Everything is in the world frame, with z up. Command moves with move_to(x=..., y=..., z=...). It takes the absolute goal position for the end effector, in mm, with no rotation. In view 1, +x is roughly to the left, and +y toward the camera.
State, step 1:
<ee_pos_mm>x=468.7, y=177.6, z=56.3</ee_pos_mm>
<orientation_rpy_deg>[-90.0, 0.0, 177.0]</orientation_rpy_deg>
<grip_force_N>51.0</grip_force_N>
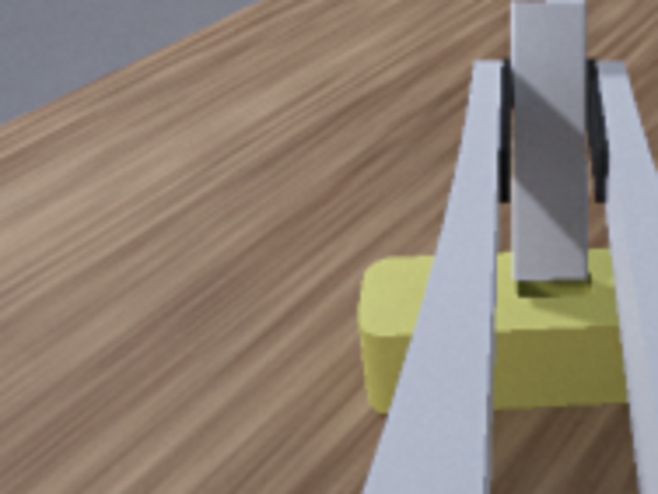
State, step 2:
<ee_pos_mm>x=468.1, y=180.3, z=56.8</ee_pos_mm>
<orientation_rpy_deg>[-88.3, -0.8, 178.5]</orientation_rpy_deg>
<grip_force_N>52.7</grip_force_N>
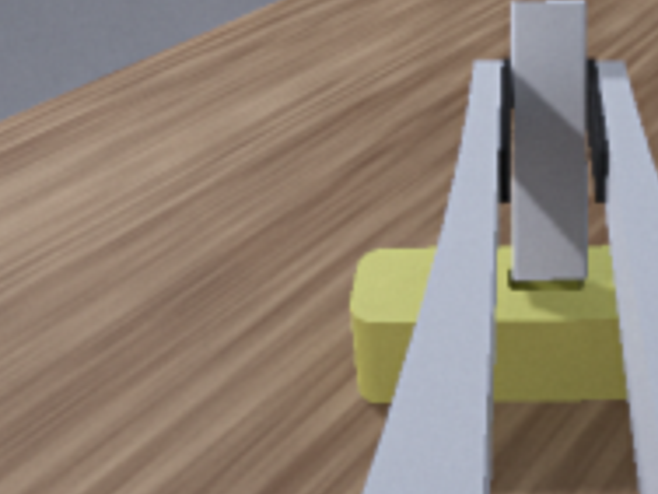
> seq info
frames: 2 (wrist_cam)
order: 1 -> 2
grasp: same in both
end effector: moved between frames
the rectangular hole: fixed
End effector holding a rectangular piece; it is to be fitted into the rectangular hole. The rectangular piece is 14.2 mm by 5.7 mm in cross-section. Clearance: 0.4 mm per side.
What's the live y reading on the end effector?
180.3 mm
